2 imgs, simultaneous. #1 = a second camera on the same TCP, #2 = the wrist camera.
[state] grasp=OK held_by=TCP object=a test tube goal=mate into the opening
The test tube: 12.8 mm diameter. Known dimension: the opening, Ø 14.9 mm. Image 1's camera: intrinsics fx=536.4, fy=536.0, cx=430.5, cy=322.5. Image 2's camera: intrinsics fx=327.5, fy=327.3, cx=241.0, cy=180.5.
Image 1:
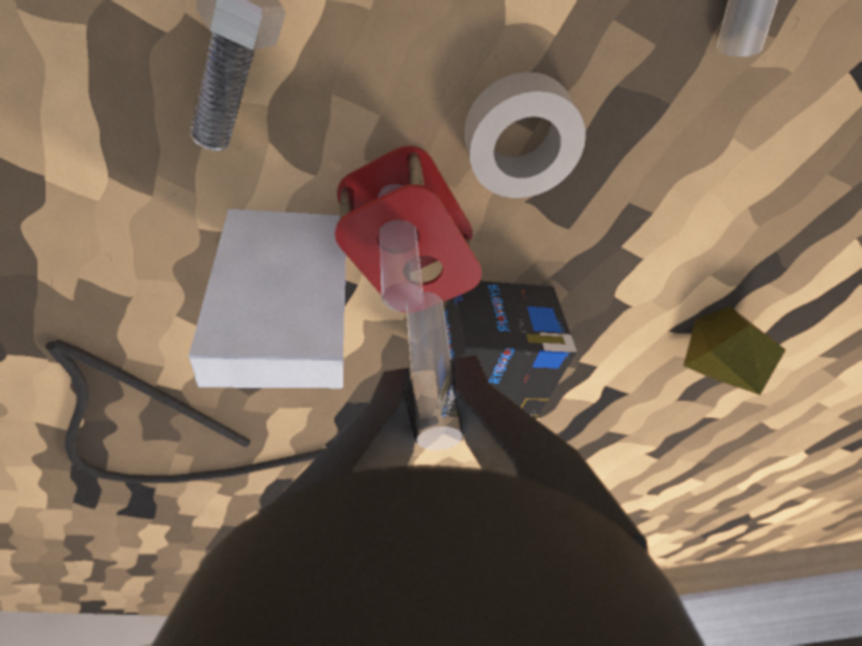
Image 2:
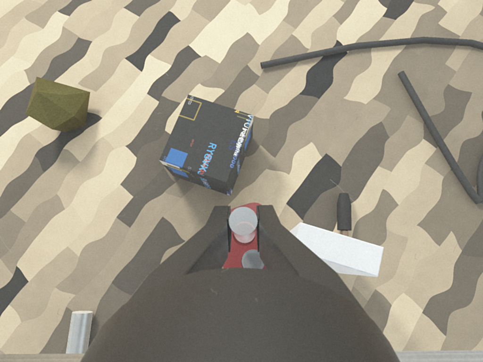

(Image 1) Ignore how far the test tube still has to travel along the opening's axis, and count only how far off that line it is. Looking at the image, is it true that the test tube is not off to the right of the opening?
Yes

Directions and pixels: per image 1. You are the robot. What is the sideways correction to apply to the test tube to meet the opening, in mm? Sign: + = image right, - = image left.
+0.8 mm
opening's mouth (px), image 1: (422, 270)
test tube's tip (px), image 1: (424, 303)
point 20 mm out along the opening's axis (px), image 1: (427, 310)
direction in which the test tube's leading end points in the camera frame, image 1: [-0.09, -0.74, 0.67]
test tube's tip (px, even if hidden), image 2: (244, 232)
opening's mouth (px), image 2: (243, 234)
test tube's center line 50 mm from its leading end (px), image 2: (243, 221)
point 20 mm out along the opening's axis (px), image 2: (243, 231)
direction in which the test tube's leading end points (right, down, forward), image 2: [0.02, 0.25, 0.97]
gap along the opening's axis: 17.0 mm
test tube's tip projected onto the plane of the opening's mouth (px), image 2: (245, 234)
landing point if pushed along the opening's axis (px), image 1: (420, 270)

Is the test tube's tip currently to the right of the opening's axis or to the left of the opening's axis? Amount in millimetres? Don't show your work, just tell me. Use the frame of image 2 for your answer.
right, 0.8 mm

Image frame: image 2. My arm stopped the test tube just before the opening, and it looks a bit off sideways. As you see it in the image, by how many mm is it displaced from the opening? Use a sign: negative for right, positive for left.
-0.8 mm
